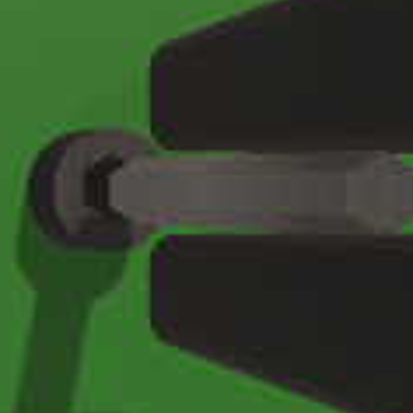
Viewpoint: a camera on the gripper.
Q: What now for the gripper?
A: It's lined up and straight, so slide it straight in.
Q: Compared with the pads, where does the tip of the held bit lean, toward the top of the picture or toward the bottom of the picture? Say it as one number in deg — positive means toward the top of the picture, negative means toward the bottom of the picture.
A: 0
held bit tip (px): [135, 190]
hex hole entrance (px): [112, 190]
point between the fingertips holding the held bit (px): [298, 193]
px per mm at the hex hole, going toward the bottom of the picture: 15.0
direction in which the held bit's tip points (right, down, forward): [-0.30, -0.01, 0.95]
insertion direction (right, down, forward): [-0.30, 0.00, 0.95]
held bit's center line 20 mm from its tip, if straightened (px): [260, 190]
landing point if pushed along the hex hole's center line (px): [112, 190]
